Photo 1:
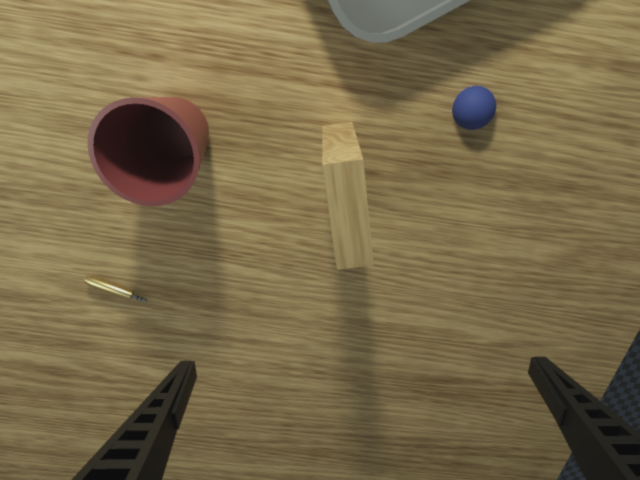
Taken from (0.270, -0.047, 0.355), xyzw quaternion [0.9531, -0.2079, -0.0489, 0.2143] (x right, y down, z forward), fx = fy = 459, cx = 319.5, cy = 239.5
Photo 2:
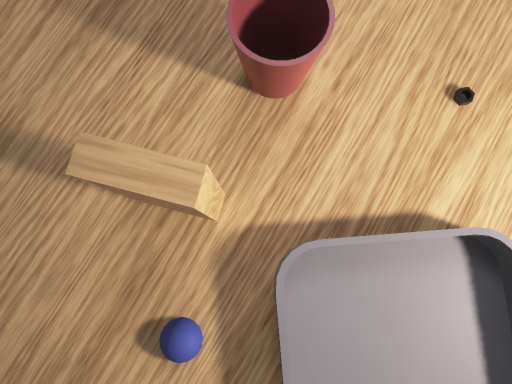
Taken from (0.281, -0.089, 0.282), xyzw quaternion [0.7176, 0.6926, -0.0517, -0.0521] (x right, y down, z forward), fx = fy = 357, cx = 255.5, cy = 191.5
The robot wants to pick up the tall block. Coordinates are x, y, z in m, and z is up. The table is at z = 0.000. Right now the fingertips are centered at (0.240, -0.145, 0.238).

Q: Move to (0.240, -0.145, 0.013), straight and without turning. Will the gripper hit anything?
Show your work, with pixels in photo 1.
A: Path of the gripper's tip: (361, 366) to (338, 167)
Height above the table: 0.238 m to 0.013 m
After 0.206 m, the body of the gripper hits the tall block at (366, 195).
Answer: Yes.
